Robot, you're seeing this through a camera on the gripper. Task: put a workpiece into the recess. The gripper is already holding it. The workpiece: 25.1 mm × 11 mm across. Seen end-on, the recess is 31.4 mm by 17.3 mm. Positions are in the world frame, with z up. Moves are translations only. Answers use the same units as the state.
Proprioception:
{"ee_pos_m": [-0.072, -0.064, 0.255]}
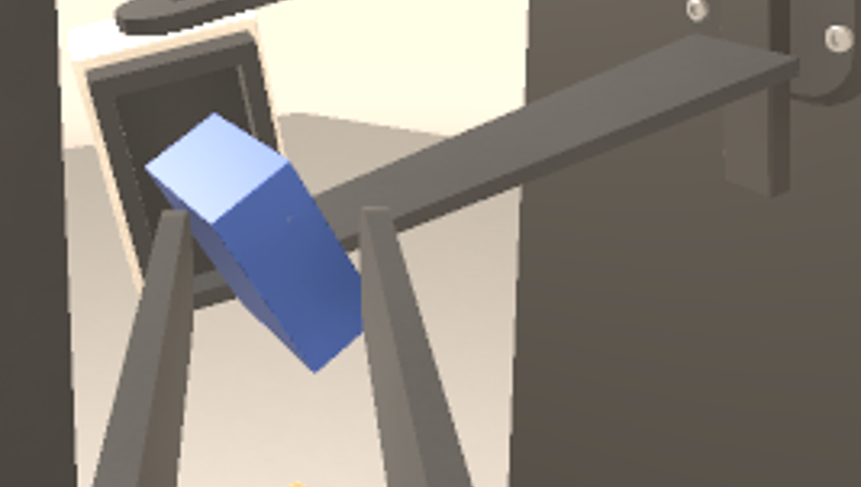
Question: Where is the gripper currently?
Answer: [-0.072, -0.064, 0.255]

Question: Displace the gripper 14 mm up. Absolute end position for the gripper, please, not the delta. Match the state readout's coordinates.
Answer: [-0.072, -0.064, 0.269]
